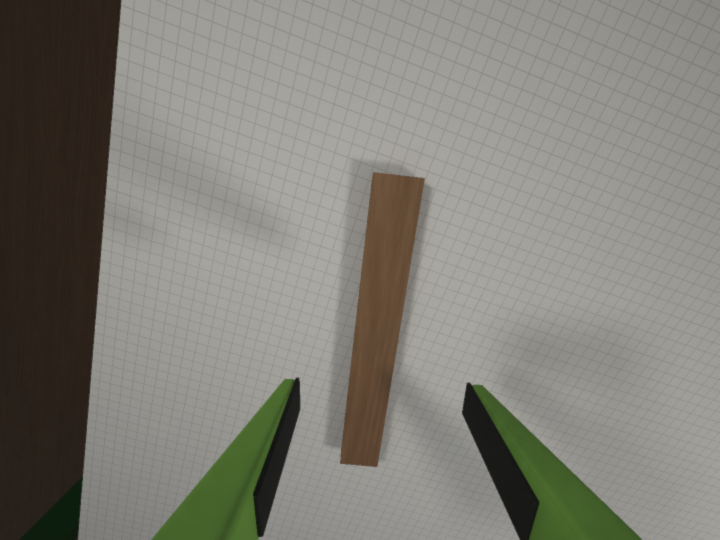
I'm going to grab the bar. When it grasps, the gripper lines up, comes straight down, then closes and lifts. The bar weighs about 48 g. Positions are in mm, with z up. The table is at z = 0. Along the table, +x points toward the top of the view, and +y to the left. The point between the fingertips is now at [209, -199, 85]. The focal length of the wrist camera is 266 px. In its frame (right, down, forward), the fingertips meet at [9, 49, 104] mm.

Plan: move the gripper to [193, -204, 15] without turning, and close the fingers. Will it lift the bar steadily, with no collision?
No
